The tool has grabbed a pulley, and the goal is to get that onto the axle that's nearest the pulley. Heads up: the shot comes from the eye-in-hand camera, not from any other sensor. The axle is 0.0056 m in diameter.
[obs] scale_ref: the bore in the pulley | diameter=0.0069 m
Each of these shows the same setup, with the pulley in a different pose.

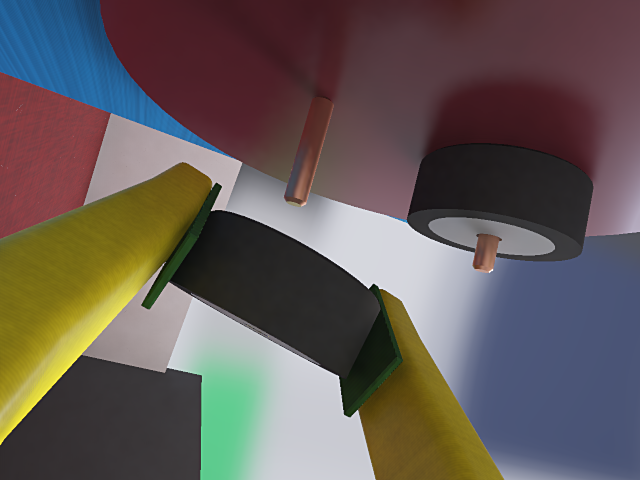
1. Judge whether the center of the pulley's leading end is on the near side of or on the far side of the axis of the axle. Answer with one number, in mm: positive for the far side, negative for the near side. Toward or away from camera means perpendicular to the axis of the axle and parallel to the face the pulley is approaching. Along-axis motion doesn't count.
1.7
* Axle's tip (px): [293, 204]
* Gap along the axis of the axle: 13.2 mm

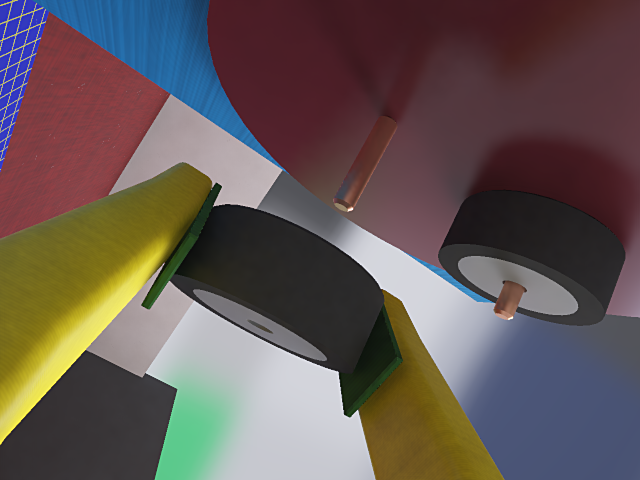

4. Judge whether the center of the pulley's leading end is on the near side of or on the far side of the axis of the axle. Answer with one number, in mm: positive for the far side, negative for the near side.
-1.2
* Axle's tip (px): [341, 207]
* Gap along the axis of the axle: 17.3 mm
